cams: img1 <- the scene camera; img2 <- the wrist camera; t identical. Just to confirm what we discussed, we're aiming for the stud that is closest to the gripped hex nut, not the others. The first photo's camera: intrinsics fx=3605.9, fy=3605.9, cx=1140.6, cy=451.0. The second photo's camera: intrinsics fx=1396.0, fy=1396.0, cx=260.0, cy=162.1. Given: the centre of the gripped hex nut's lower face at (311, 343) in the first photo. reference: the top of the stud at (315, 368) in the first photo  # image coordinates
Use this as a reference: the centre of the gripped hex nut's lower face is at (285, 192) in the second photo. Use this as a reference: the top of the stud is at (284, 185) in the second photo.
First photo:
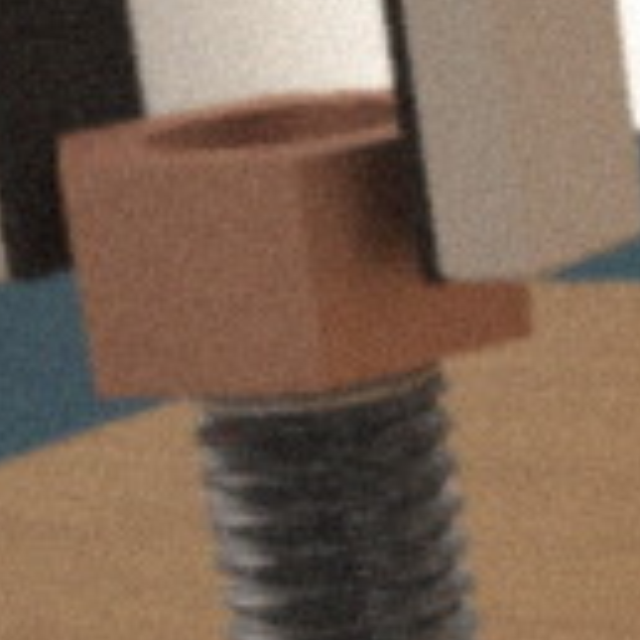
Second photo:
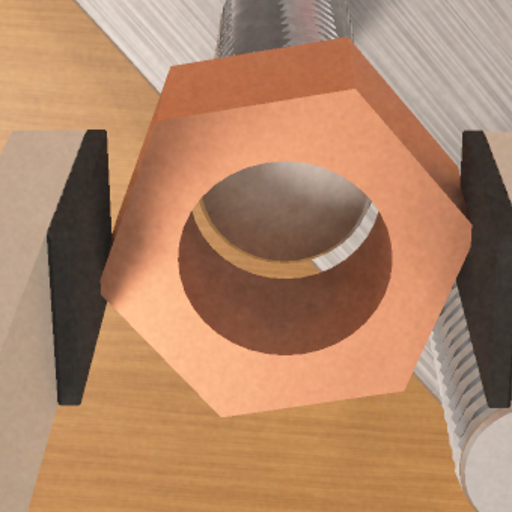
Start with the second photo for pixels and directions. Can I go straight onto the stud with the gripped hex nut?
Yes. It's lined up and straight, so guide it straight on.
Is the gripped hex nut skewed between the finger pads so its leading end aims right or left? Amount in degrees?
0.0 deg
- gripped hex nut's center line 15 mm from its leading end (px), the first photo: (287, 183)
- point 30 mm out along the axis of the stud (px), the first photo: (266, 45)
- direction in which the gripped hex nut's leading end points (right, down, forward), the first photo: [0.09, 0.96, 0.25]
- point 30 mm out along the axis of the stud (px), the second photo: (284, 289)
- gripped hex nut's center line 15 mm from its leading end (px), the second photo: (285, 241)
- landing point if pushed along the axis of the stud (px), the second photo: (285, 185)
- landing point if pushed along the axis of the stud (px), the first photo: (315, 368)
